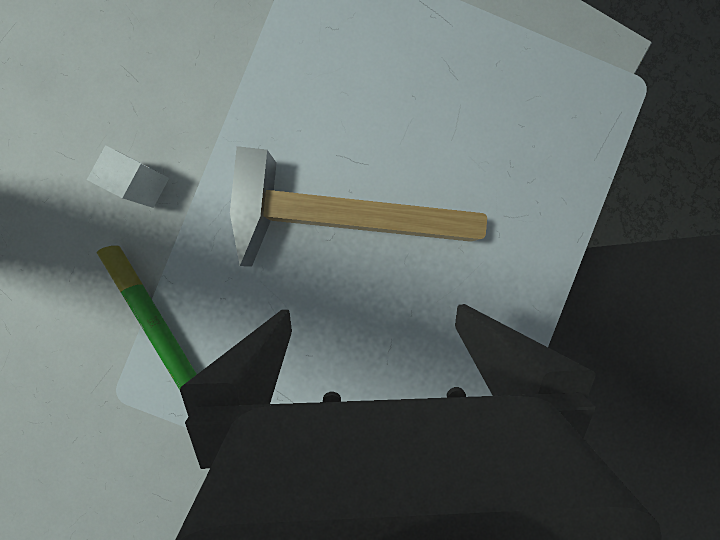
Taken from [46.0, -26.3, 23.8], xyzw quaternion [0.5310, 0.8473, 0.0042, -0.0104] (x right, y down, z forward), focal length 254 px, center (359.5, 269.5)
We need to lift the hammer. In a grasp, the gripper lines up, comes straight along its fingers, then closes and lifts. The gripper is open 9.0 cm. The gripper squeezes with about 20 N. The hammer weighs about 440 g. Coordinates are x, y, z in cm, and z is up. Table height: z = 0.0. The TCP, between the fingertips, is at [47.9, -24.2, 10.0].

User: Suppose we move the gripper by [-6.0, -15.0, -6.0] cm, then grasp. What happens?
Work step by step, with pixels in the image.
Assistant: Open fingertips: [167, 150] and [285, 148]
Their height above the table: 4.0 cm
Way in: clear.
Between the pads: nothing. They close 1.3 cm short of it.
Answer: The fingers miss it, and close on air.

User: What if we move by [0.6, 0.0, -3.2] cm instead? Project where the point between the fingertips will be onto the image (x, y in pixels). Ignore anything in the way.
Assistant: [366, 317]

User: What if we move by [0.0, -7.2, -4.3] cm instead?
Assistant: [277, 262]

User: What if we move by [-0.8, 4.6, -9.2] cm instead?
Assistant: [415, 313]

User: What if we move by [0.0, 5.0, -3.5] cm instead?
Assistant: [435, 340]

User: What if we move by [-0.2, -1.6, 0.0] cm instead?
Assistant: [349, 302]

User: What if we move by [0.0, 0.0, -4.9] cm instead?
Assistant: [368, 306]

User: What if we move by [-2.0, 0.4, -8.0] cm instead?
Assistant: [381, 281]

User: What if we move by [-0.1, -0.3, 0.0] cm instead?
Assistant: [369, 314]
